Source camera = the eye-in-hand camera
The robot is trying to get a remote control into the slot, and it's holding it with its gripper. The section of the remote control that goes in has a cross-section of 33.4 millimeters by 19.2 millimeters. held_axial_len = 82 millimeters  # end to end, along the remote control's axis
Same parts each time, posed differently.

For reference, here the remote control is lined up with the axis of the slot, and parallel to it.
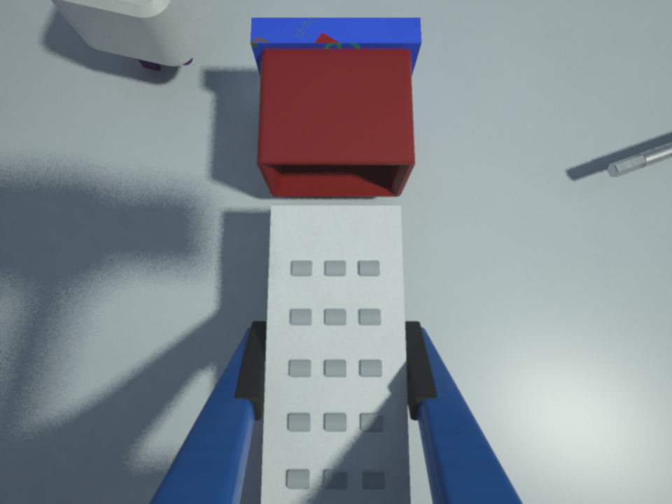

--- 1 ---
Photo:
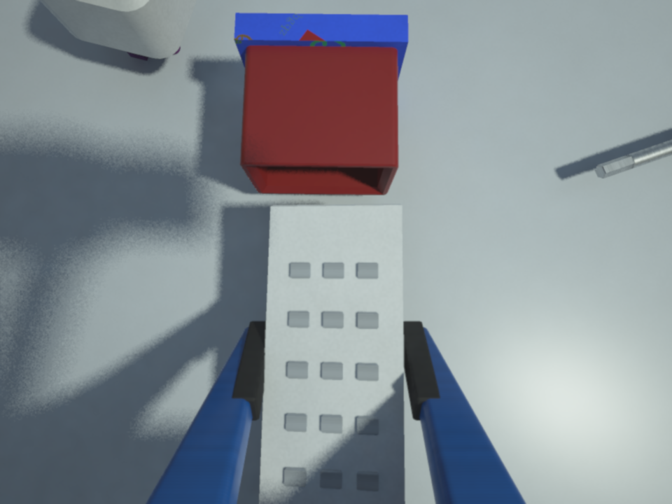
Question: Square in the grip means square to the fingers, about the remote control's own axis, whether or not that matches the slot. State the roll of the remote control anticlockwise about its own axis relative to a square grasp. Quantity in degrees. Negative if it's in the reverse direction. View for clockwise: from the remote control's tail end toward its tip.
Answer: +6

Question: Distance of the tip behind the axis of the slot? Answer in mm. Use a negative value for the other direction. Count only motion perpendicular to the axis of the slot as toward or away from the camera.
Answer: -2.5

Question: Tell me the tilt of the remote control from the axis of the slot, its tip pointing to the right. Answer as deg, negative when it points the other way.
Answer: 0

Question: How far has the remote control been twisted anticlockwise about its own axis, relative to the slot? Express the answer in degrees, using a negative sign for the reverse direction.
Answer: +6

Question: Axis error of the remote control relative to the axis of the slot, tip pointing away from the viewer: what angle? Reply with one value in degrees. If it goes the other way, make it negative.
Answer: 0

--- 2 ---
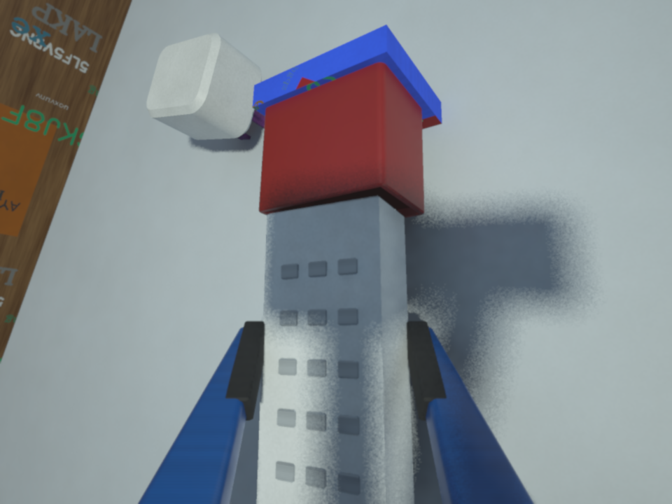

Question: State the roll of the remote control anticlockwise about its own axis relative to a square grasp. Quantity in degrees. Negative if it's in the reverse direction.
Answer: +27

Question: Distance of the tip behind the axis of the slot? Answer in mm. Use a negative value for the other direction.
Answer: -1.8

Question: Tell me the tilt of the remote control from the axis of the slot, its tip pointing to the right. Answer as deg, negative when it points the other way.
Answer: -1

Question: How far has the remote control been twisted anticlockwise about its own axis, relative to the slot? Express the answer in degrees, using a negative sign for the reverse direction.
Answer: -6

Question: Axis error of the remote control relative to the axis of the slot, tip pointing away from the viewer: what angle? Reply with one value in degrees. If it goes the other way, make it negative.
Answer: -1

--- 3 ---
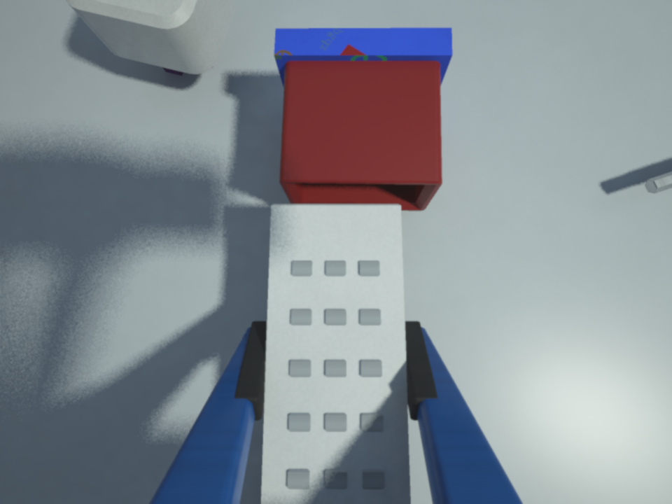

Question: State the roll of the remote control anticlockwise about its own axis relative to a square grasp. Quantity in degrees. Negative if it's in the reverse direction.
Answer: 0

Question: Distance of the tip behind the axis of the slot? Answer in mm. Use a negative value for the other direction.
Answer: +1.3

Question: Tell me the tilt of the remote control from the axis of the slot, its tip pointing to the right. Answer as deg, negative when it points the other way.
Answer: -2

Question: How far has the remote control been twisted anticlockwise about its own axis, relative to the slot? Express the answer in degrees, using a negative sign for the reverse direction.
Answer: -2

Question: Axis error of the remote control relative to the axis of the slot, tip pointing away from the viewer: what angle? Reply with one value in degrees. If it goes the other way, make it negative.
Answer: +2

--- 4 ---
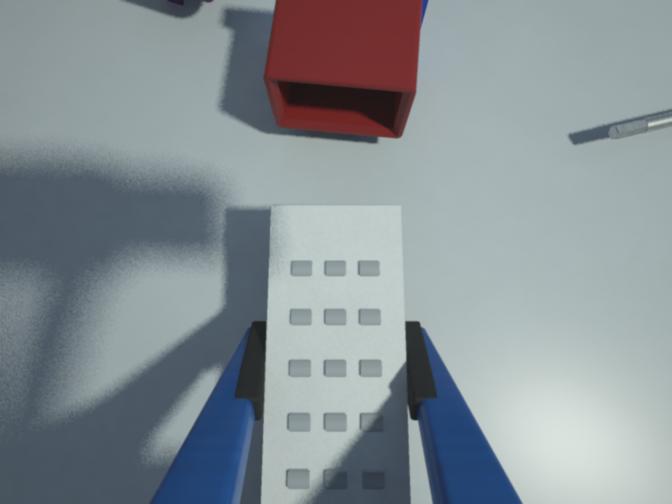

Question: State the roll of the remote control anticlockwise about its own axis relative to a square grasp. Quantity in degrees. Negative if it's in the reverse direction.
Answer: 0

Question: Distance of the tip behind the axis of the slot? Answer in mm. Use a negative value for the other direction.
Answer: +1.5

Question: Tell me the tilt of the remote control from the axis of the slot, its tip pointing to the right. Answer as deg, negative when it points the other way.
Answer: -6

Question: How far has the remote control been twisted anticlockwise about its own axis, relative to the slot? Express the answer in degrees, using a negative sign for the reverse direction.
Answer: 0

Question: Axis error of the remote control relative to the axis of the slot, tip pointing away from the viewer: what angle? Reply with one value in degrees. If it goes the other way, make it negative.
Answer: 0

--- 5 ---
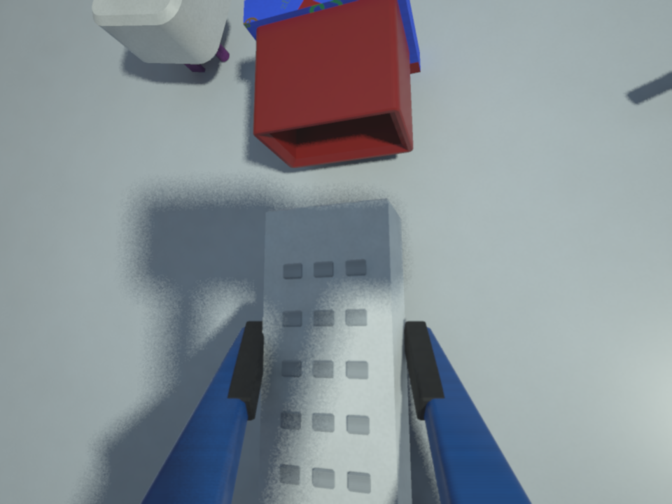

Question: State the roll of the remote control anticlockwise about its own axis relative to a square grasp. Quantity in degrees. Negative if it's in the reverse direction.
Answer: +18

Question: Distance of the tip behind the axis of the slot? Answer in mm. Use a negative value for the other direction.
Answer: +0.2

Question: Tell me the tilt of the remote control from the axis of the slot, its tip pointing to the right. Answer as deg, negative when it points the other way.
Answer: 0

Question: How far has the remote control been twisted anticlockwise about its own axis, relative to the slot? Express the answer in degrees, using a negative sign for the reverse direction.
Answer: 0

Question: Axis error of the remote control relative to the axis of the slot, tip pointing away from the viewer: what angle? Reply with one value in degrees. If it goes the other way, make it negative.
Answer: 0

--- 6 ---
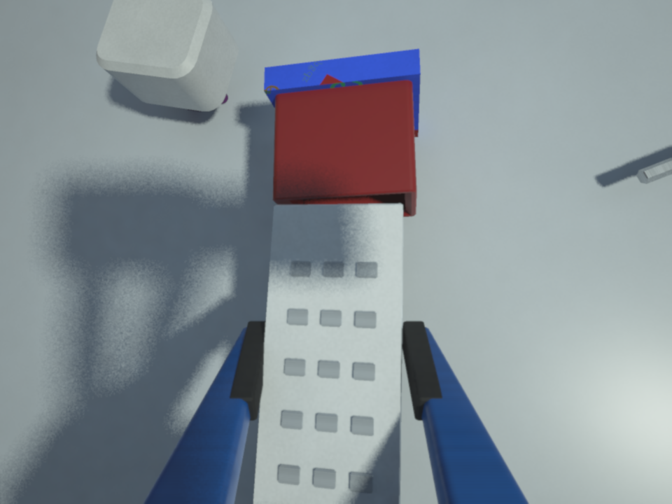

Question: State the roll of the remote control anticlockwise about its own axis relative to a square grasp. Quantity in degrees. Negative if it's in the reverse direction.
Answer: +10

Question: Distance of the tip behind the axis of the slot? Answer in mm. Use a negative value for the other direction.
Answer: -11.4

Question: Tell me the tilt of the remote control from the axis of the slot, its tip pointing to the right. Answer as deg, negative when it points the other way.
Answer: +3

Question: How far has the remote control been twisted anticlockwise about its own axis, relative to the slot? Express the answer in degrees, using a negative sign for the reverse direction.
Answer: 0

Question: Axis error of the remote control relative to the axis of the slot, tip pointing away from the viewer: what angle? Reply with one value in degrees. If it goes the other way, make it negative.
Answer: 0

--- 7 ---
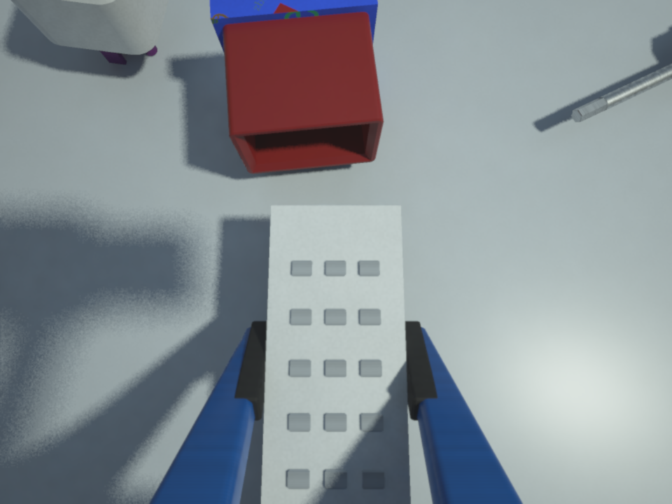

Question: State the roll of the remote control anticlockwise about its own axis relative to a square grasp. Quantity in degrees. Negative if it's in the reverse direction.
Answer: 0

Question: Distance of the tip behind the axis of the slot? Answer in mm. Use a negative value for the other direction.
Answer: -0.1

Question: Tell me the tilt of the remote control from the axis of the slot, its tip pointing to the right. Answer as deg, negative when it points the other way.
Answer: +6

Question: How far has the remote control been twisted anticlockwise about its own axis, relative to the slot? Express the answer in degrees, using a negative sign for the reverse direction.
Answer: 0

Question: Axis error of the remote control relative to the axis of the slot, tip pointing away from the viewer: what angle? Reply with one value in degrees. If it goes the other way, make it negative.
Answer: 0
